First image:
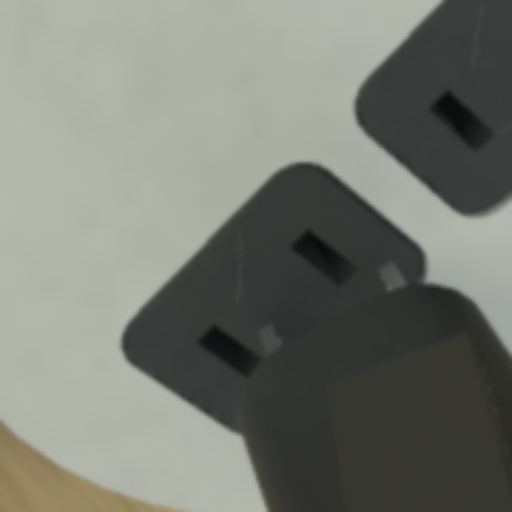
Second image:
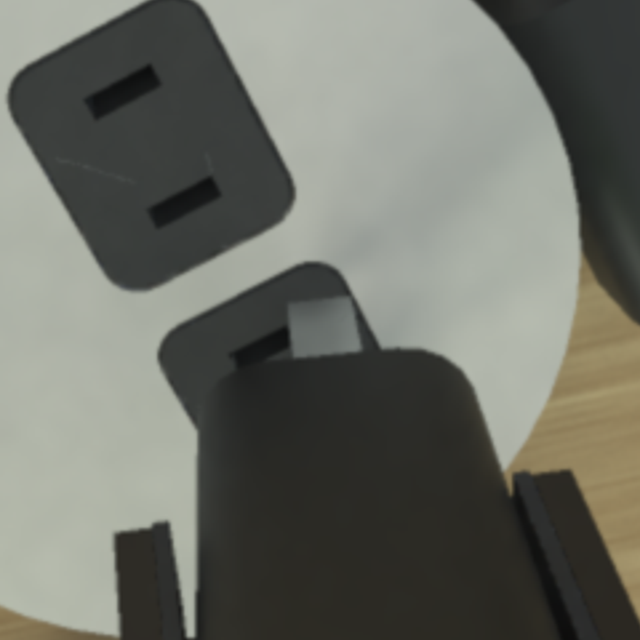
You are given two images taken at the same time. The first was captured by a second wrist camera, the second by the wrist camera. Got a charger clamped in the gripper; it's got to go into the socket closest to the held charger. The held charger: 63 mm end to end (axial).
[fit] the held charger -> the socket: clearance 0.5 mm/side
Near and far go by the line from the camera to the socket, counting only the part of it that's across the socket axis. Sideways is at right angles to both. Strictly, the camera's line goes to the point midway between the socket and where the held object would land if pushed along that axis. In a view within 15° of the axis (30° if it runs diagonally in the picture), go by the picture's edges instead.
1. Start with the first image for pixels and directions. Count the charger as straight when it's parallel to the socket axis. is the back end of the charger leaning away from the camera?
no
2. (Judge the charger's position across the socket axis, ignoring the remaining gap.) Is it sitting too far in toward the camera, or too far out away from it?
Too far out away from it
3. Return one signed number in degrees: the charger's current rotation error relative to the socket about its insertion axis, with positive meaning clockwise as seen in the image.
20
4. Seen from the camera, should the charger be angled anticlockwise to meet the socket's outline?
Yes
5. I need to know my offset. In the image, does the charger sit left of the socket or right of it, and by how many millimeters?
Right of it, 4.3 mm
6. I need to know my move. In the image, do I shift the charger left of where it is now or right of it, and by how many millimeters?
Left of it, 4.3 mm
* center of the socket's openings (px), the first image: [277, 305]
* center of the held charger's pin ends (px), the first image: [337, 319]
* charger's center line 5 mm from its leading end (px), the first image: [350, 345]
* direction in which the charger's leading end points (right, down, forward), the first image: [-0.20, -0.42, 0.88]
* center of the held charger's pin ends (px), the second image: [324, 360]
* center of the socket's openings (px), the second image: [291, 396]
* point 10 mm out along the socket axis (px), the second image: [307, 442]
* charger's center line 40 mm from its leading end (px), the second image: [363, 607]
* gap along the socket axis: 1.7 mm
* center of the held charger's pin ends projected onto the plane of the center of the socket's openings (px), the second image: [321, 353]
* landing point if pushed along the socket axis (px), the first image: [332, 310]
